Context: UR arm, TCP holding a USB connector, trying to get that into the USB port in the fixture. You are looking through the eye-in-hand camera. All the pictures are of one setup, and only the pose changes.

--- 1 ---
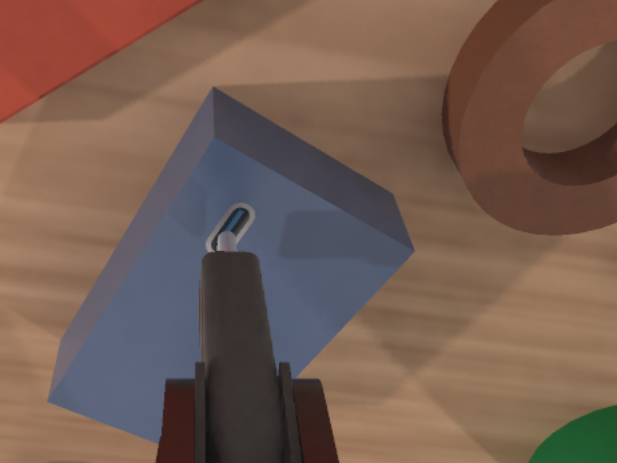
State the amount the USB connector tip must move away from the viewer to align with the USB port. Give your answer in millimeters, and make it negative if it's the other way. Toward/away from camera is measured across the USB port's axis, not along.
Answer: -1.2
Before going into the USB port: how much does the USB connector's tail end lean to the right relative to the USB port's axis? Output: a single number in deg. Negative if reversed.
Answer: 2
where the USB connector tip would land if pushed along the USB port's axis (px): (224, 237)

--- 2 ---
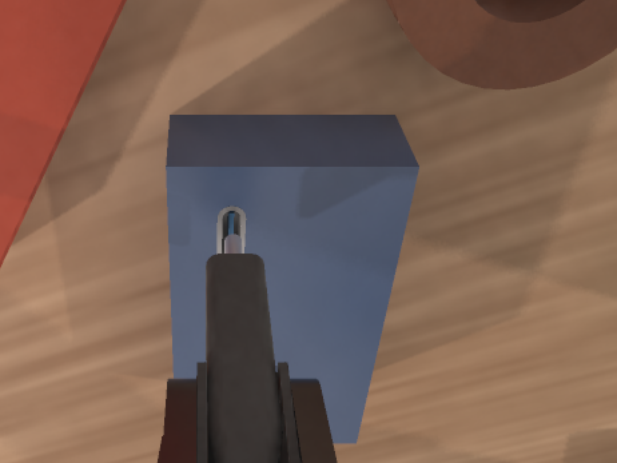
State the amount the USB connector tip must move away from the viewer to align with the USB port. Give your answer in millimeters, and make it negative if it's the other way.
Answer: 0.0
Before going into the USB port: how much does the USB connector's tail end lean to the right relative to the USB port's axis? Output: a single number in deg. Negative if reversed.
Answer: 0
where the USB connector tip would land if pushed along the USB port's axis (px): (231, 235)
